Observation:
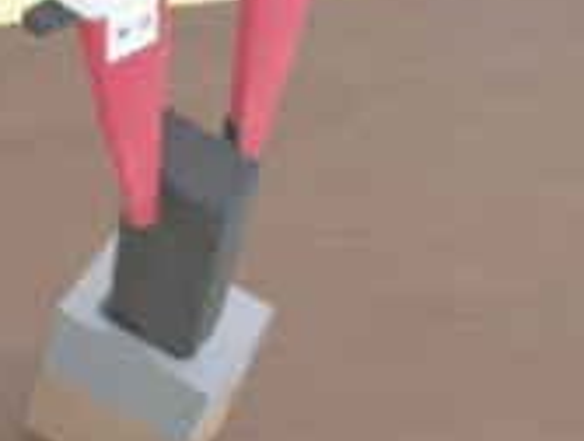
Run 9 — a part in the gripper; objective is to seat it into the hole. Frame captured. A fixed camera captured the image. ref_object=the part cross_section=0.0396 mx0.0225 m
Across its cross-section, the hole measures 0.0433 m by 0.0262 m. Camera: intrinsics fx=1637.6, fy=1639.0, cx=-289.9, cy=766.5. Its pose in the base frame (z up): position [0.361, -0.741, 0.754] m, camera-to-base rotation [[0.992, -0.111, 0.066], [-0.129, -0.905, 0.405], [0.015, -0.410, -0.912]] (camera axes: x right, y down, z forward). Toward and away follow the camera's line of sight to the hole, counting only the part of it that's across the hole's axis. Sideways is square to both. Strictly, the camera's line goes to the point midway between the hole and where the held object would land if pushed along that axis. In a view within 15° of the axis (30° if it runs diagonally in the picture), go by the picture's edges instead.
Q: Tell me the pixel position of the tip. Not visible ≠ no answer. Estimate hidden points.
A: (164,309)
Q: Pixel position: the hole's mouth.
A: (156,315)
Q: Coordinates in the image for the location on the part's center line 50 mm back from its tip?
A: (177,245)
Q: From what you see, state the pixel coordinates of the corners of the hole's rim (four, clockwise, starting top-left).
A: (127,265), (222,319), (186,366), (91,311)
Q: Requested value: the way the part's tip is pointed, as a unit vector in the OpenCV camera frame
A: [0.18, 0.19, 0.97]
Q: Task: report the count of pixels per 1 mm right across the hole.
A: 2.6
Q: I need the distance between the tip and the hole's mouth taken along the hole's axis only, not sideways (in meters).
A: 0.0089 m
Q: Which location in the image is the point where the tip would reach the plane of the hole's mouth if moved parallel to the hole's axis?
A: (159,323)
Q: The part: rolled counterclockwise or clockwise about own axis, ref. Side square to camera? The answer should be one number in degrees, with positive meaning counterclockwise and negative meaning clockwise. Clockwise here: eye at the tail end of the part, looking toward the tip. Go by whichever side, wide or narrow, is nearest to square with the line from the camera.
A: -26
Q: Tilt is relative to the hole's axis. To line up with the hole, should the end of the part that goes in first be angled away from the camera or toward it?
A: toward
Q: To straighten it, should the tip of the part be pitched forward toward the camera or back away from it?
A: The tip should be pitched forward toward the camera.
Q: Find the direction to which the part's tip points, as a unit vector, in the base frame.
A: [0.22, 0.20, -0.96]
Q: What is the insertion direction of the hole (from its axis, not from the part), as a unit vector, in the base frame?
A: [0.08, 0.08, -0.99]
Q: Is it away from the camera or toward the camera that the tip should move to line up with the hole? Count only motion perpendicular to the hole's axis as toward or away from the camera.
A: Away
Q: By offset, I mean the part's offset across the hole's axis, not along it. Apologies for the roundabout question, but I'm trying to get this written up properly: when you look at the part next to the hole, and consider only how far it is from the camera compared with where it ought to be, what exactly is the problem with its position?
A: It's too close to the camera
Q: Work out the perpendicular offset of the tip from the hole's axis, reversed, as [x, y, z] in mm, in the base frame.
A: [-0.4, 3.7, 0.3]
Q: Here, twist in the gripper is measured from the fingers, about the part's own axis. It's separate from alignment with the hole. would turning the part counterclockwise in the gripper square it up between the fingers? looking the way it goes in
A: no
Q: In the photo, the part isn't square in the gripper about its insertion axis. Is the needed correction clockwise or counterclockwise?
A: Clockwise
